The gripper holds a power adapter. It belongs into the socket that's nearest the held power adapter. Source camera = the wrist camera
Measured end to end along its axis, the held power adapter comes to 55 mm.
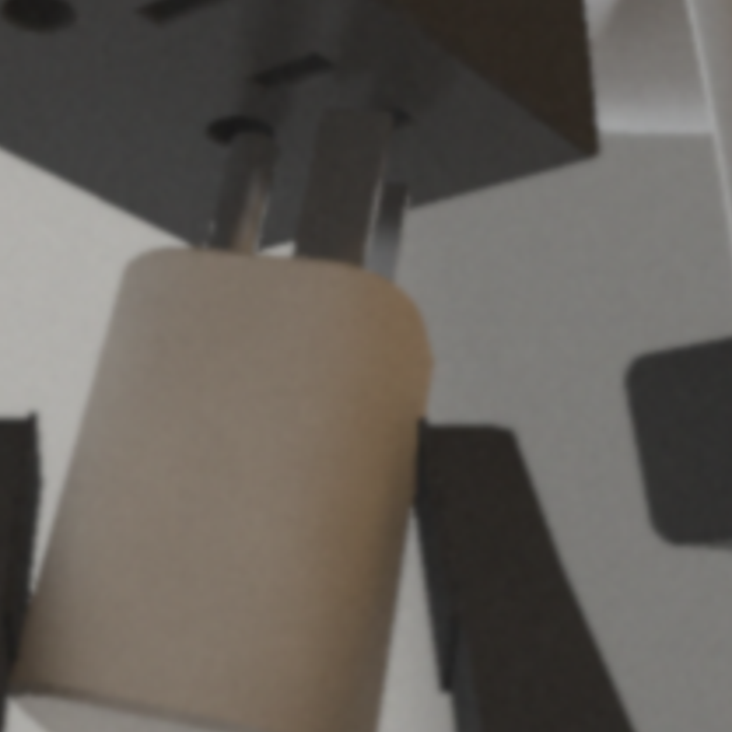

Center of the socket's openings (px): (288, 116)
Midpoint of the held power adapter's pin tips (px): (315, 145)
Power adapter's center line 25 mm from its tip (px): (264, 387)
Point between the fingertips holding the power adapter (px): (226, 450)
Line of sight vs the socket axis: 62°
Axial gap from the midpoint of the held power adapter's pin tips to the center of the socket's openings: 1.4 mm
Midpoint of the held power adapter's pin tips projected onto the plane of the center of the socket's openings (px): (315, 132)
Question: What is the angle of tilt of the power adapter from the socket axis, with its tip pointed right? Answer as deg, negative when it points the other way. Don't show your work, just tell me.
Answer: +10
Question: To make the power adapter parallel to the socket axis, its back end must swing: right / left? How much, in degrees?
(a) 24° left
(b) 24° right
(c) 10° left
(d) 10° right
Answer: d
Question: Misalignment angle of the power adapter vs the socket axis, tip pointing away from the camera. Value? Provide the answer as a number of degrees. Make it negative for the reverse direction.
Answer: +4
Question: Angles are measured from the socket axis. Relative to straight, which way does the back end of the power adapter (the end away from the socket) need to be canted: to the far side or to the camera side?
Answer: Far side
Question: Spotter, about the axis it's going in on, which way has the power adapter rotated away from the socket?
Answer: Clockwise
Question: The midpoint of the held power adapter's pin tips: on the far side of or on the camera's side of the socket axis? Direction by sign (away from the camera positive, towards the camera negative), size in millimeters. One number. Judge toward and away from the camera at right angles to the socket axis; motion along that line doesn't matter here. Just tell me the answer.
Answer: +3.2
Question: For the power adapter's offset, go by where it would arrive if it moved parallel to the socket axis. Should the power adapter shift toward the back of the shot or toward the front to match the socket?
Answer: Toward the front
